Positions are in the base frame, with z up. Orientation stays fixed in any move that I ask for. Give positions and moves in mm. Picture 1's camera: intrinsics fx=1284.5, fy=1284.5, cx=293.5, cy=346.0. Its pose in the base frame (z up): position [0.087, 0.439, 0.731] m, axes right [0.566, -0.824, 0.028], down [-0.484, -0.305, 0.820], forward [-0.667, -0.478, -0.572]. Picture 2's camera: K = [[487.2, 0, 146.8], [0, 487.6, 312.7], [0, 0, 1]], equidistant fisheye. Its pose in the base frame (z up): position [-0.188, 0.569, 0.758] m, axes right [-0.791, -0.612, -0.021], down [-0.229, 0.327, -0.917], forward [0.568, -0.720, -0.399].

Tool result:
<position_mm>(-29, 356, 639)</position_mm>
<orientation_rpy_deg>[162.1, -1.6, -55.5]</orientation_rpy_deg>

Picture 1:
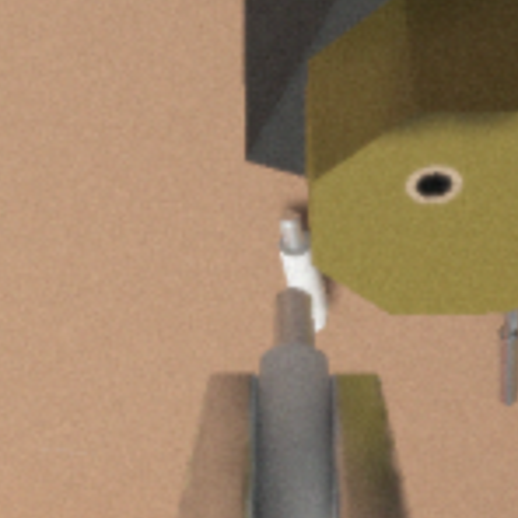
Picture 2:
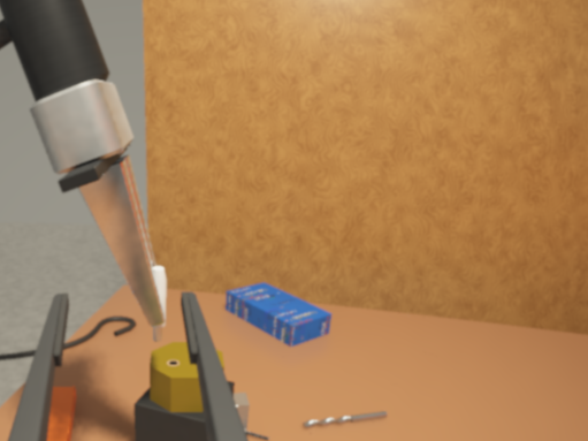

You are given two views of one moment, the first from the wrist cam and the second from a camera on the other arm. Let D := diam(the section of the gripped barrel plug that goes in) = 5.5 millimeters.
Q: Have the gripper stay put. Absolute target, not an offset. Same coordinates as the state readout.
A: (-29, 356, 639)
